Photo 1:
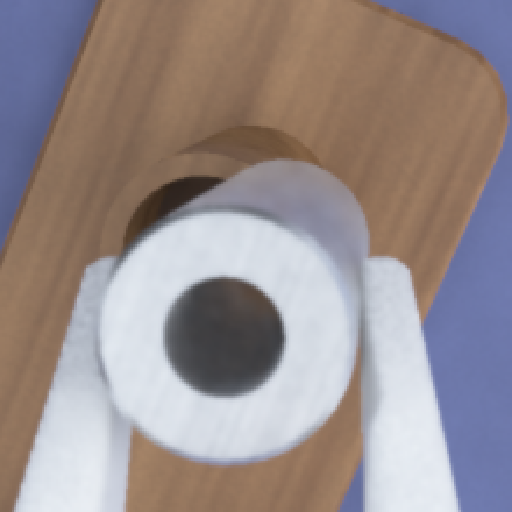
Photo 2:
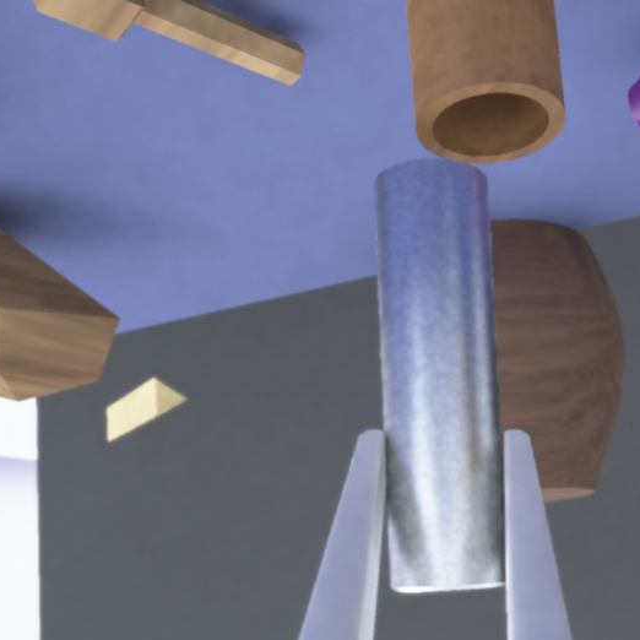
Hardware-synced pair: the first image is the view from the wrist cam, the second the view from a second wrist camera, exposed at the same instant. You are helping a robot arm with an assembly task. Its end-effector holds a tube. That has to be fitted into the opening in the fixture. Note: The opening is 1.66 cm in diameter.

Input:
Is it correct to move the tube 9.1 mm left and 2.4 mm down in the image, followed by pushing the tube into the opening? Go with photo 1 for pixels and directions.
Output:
Yes. It's already straight, so go ahead.
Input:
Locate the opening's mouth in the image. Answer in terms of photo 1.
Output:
(202, 256)
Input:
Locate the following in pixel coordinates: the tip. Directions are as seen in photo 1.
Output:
(285, 243)
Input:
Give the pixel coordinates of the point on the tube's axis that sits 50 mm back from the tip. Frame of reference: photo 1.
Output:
(235, 320)
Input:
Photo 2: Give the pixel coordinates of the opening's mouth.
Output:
(490, 126)
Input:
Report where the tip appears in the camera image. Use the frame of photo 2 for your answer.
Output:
(431, 185)
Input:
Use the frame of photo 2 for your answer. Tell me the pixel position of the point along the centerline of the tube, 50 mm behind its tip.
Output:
(448, 535)
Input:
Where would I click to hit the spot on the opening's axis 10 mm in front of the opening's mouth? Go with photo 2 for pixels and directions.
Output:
(496, 193)
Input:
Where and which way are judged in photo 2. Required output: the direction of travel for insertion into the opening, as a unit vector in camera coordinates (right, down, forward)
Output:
[-0.08, -0.99, 0.13]
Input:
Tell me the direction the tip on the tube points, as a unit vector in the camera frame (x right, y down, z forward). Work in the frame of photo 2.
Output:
[-0.05, -0.99, 0.09]
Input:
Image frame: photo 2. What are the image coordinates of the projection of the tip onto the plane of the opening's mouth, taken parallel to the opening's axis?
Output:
(427, 140)
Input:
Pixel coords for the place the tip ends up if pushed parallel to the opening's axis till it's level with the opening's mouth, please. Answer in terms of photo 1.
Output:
(291, 234)
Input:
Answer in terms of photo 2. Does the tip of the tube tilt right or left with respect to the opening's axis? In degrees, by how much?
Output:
Right, 2°
